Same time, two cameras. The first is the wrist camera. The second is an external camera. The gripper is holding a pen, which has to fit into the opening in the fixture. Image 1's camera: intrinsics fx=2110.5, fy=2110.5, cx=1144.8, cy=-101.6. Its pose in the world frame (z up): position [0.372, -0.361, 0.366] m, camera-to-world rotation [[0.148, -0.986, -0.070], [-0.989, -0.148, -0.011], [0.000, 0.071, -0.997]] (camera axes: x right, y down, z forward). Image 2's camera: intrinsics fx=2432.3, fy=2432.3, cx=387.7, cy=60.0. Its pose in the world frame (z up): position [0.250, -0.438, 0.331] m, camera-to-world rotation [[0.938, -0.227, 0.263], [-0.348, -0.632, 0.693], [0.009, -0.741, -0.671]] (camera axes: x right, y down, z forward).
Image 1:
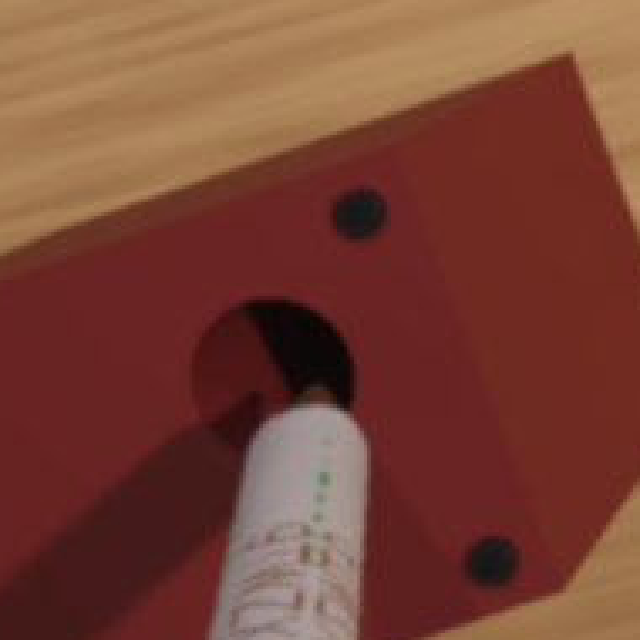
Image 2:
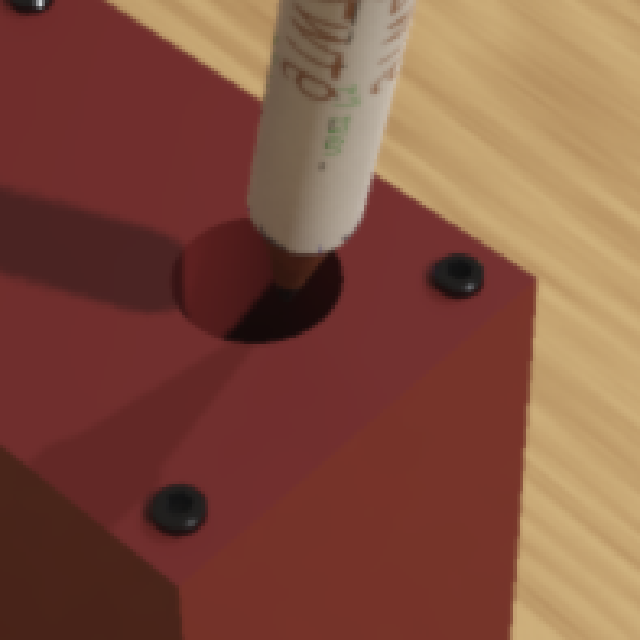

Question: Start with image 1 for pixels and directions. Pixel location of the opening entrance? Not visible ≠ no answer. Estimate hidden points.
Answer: [273, 379]
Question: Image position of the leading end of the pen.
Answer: [318, 384]
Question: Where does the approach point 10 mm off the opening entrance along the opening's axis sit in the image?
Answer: [230, 409]
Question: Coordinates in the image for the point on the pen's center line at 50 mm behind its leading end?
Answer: [289, 596]
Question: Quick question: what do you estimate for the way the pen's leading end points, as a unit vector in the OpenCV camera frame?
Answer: [-0.32, -0.12, 0.94]
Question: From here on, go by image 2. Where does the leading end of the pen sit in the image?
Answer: [285, 297]
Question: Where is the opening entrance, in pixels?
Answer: [257, 278]
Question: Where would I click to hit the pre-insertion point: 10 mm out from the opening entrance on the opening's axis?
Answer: [254, 207]
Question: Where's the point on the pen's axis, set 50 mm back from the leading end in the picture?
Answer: [340, 34]
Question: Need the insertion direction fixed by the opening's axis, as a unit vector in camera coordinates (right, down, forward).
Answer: [-0.01, 0.74, 0.67]
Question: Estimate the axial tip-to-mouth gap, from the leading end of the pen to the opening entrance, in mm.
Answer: 3 mm
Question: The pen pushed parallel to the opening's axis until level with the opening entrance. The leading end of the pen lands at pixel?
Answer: [285, 315]
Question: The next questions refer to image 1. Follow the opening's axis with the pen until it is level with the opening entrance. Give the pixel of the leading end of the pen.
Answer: [328, 376]
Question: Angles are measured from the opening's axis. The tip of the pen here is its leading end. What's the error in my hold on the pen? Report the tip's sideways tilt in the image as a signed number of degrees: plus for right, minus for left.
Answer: -19°
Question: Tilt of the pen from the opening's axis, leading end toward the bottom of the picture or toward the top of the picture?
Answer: Up
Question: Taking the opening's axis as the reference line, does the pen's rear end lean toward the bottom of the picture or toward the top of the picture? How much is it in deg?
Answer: Down, 3°
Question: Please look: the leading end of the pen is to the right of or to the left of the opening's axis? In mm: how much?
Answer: Right, 6 mm
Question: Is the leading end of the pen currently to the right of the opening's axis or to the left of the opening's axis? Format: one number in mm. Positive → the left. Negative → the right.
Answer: -6
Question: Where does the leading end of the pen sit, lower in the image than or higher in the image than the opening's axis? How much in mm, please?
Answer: 0 mm
